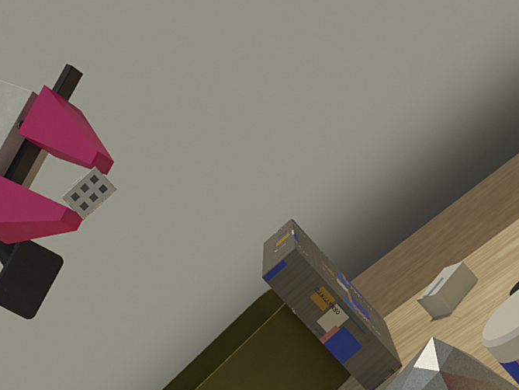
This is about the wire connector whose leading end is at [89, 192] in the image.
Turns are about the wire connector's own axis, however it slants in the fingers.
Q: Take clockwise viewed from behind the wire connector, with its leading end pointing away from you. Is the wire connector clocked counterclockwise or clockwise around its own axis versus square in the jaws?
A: counterclockwise
